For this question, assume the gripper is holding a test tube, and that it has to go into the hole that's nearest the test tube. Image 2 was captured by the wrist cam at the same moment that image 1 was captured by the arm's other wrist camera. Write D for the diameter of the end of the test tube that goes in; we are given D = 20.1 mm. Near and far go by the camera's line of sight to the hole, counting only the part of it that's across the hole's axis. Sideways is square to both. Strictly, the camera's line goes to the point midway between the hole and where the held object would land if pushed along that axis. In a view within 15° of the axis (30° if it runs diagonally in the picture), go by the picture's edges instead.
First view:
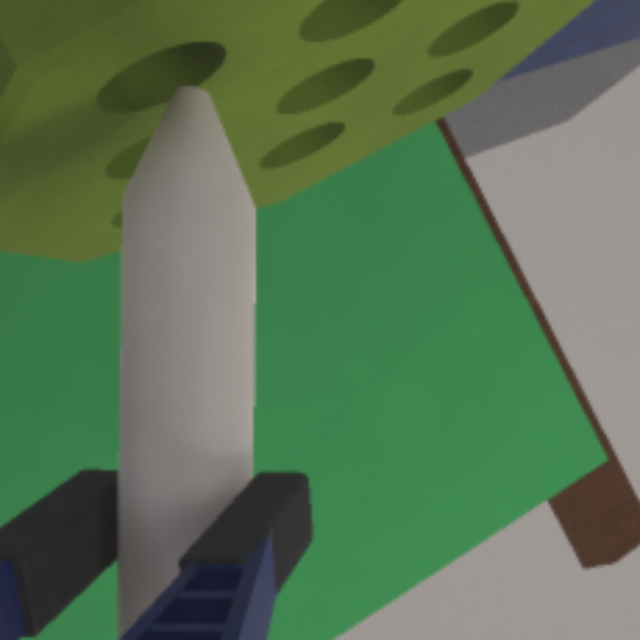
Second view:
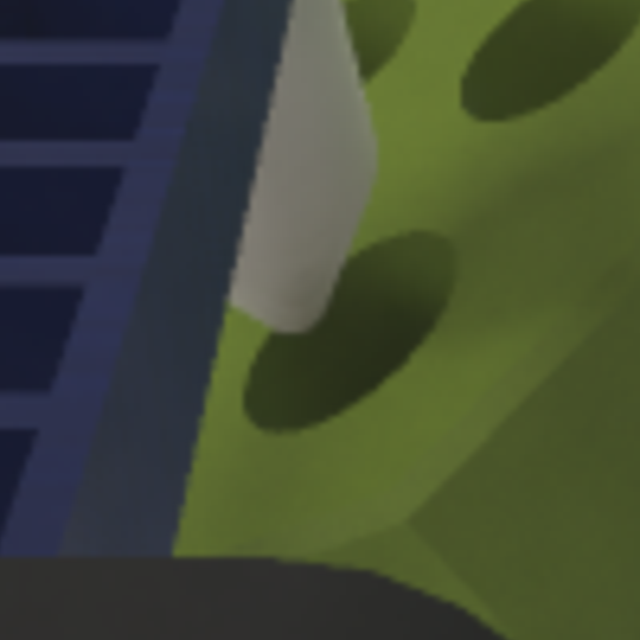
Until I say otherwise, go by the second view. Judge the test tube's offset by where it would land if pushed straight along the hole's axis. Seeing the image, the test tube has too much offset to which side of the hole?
The left
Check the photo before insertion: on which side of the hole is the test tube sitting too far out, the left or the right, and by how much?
The left, 2.2 mm
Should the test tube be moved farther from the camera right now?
No
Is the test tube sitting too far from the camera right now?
Yes
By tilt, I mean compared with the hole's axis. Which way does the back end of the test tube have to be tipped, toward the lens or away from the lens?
Away from the lens
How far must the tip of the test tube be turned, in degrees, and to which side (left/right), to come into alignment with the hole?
15 degrees, right
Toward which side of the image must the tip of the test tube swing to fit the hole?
Right
